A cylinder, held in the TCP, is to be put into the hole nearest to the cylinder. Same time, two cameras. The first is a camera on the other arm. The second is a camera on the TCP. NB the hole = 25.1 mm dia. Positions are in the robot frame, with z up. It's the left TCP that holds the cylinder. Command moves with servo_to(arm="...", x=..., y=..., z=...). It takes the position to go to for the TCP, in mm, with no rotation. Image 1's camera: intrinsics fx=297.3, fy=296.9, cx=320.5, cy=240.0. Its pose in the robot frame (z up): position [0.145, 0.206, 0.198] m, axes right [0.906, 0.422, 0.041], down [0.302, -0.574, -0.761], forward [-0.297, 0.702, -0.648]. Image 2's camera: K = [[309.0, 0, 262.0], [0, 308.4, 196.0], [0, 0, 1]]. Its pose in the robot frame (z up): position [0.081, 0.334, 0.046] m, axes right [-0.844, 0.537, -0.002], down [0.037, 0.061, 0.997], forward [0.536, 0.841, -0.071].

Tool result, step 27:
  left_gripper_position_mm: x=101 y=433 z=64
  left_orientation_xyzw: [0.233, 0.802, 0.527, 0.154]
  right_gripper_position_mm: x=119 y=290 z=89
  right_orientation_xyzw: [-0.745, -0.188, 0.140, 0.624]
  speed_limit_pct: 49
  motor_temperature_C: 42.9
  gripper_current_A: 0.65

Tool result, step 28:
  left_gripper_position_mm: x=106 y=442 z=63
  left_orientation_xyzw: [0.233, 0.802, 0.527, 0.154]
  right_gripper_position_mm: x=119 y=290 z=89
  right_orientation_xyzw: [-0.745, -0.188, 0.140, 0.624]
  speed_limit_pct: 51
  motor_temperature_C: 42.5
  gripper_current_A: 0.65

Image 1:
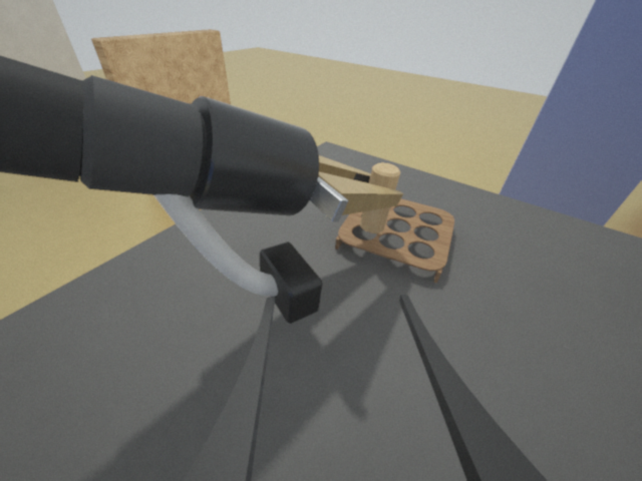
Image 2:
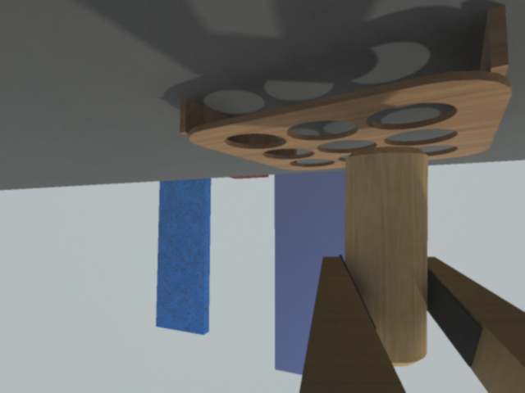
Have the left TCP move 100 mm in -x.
servo_to(arm="left", x=6, y=442, z=63)
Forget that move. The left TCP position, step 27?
x=101 y=433 z=64
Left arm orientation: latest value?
[0.233, 0.802, 0.527, 0.154]
